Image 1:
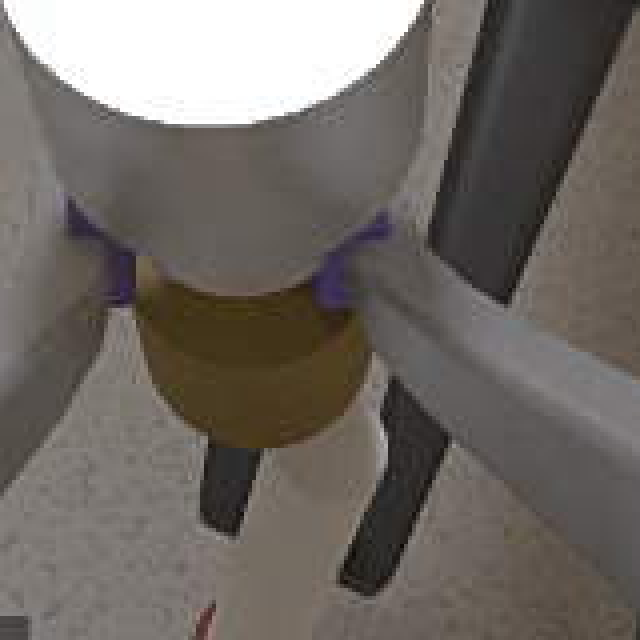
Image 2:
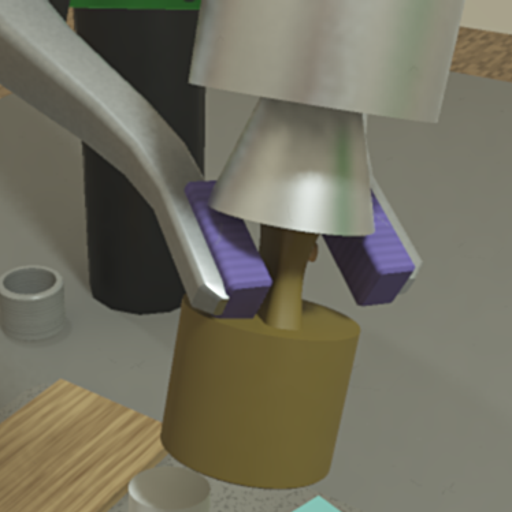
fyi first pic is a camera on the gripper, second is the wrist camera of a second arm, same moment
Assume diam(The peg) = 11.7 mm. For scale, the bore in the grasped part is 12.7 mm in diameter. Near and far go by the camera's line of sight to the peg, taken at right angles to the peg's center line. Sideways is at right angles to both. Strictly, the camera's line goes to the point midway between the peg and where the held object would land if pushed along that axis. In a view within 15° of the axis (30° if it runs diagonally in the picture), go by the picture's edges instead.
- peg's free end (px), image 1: (329, 440)
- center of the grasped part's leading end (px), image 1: (256, 327)
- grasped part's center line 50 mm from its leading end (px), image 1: (227, 64)
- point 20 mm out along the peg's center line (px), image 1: (362, 352)
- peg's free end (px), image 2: (169, 487)
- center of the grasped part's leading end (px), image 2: (244, 451)
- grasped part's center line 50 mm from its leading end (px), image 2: (316, 75)
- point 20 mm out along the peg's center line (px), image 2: (171, 359)
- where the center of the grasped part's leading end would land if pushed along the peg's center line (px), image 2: (241, 503)
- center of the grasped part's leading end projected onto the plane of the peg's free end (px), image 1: (247, 364)

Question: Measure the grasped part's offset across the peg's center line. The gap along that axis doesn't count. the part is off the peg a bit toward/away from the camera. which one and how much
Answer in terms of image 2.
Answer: toward, 3.5 mm

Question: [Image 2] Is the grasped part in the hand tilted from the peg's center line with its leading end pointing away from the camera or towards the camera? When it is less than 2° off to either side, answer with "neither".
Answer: towards

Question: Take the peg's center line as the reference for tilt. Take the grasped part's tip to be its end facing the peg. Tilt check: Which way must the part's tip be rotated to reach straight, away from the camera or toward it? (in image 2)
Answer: The tip must be rotated 6.5° away from the camera.

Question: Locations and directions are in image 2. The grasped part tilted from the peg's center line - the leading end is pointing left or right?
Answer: left

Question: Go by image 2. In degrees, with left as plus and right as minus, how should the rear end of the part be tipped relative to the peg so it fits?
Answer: +7.6°

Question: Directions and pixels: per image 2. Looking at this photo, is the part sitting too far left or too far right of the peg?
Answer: It's sitting too far right.

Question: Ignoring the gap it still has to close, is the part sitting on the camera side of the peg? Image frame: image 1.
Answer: No

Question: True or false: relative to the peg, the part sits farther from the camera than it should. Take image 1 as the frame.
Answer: True

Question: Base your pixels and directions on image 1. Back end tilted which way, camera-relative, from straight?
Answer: Toward the camera.

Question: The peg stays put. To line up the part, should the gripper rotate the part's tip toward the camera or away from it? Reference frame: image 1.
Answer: Rotate the tip 6.2° toward the camera.
